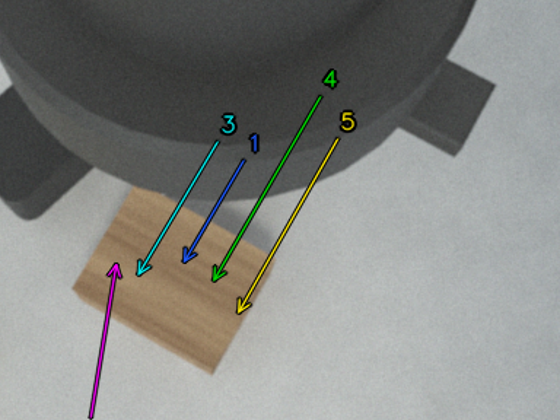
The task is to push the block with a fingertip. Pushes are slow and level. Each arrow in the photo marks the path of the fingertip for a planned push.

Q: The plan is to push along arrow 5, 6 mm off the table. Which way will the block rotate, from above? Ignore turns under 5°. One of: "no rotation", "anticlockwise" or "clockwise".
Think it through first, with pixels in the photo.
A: The push goes from (337, 138) to (238, 311).
In the photo, it goes mostly down.
The center of mass is at (175, 280).
The push's line passes right of the center of mass.
Pushing down, right of the center of mass, turns it clockwise.
Answer: clockwise
